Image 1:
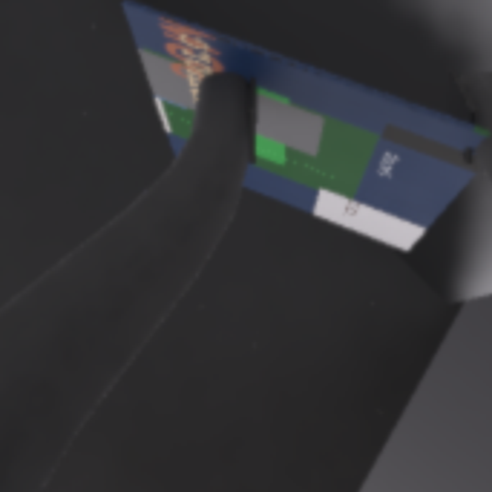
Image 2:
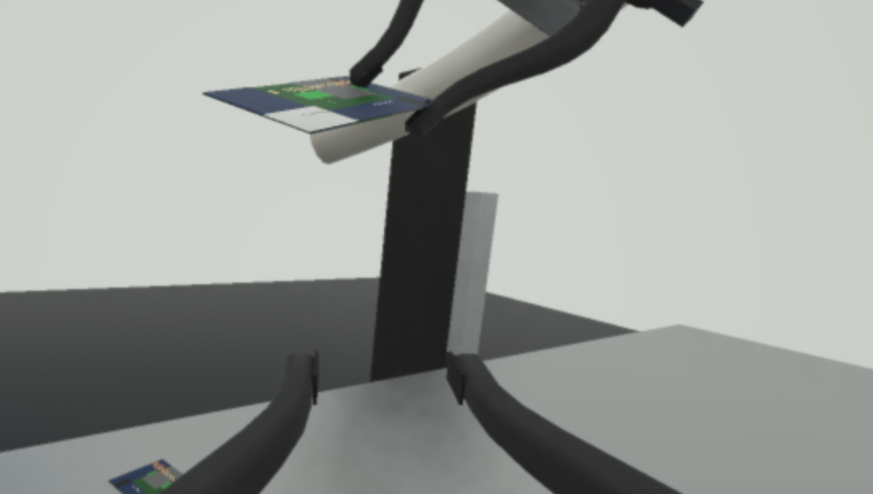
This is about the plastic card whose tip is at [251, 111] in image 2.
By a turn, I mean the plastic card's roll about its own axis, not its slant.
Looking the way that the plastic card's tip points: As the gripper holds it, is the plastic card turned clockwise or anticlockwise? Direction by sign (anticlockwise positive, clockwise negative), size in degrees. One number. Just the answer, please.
-21

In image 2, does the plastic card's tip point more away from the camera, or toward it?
toward
